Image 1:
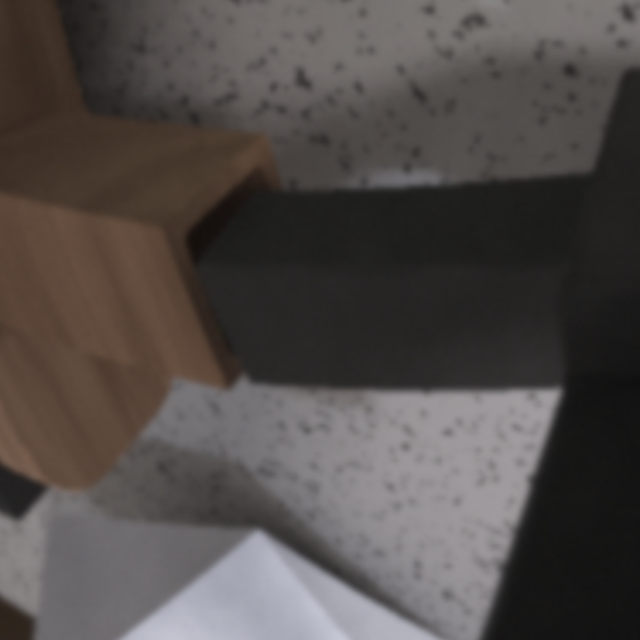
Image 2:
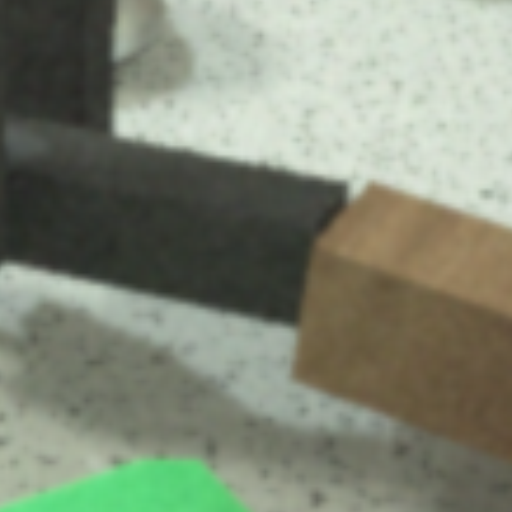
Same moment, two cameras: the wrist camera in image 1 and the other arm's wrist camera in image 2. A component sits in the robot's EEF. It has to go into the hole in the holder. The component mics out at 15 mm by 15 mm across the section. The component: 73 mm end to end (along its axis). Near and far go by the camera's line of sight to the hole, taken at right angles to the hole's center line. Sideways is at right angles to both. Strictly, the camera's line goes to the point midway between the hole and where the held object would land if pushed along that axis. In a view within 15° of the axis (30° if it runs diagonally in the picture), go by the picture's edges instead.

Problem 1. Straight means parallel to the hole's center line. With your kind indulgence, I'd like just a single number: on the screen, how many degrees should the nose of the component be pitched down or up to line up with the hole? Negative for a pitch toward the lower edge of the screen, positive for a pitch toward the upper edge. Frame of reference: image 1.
+7°
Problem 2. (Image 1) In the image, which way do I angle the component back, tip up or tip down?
Tip up
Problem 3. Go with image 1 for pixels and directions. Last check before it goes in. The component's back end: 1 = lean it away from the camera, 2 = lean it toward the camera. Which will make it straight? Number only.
2
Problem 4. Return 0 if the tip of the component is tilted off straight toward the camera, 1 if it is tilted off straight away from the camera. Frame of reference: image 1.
0
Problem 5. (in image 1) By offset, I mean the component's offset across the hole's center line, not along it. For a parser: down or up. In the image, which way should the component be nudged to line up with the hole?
up
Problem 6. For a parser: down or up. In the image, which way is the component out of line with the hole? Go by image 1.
down
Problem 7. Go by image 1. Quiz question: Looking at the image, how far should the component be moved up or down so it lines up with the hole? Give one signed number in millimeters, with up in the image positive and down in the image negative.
+2.7 mm
